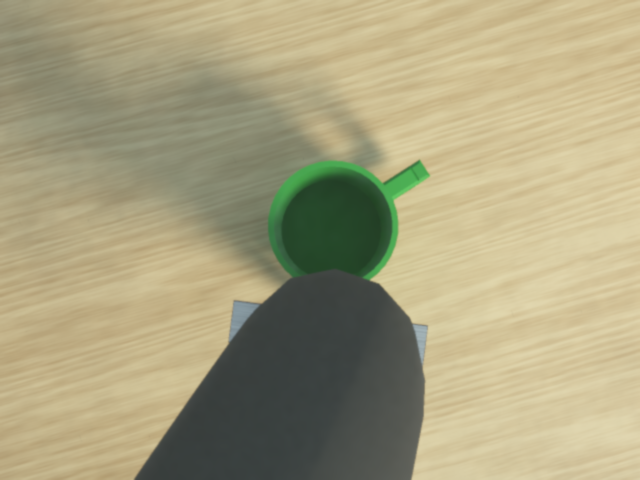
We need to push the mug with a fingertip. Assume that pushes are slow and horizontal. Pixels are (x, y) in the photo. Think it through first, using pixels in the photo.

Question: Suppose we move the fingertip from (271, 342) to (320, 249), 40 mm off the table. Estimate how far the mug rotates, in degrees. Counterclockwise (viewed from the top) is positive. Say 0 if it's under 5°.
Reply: Center of mass: (339, 223)
Looking along the push, its line passes 3 mm left of the center of mass.
That leaves almost no lever to turn it.
Answer: 0
